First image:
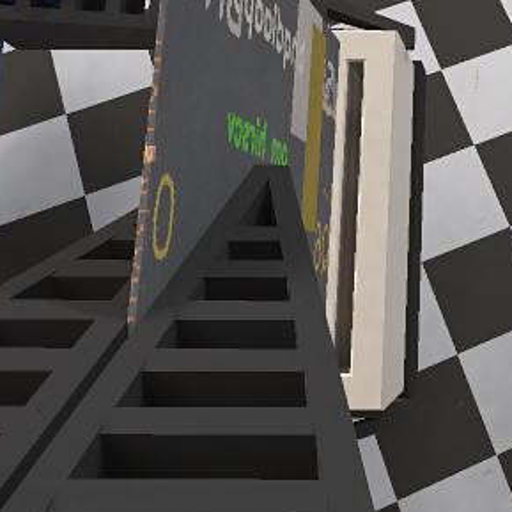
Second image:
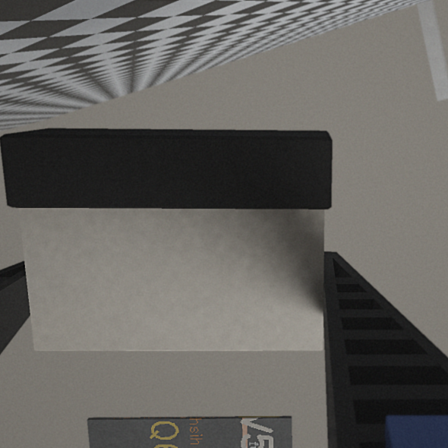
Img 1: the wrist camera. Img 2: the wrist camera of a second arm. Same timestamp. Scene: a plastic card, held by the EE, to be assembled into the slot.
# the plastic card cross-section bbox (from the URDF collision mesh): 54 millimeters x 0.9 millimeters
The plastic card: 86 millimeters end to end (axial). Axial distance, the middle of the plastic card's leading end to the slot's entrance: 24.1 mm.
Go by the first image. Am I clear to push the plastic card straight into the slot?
Yes. It's lined up and straight, so guide it straight in.
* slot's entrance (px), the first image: (348, 211)
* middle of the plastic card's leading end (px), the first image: (328, 205)
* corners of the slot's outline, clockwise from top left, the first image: (347, 61), (364, 61), (349, 373), (332, 373)
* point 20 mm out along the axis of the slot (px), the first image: (330, 203)
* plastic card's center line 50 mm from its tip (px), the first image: (254, 174)
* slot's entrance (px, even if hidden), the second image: (188, 334)
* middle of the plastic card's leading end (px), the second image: (190, 417)
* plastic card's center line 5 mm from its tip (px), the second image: (191, 433)
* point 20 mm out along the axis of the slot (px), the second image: (191, 404)
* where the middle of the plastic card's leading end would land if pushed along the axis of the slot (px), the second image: (186, 333)
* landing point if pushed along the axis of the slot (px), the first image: (351, 214)
